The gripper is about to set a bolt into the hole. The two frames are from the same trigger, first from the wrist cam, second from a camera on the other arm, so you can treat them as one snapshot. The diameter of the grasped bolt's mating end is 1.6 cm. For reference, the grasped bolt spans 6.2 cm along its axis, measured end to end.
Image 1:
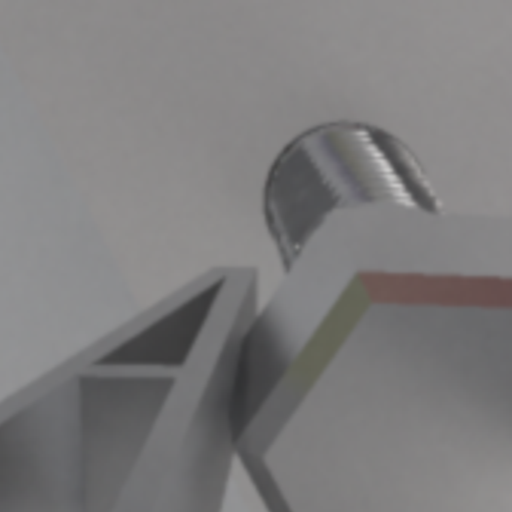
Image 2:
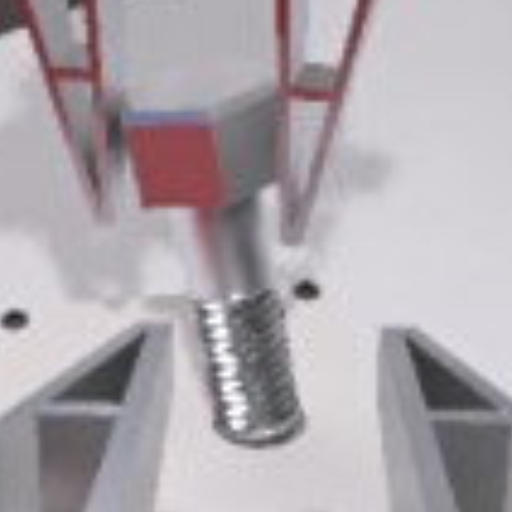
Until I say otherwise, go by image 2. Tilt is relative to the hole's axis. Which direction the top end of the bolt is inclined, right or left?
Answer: It is inclined to the left.
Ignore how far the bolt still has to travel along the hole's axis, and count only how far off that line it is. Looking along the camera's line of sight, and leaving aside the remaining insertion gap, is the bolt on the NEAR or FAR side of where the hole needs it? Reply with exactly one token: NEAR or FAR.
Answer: NEAR
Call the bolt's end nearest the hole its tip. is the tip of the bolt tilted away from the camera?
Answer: no
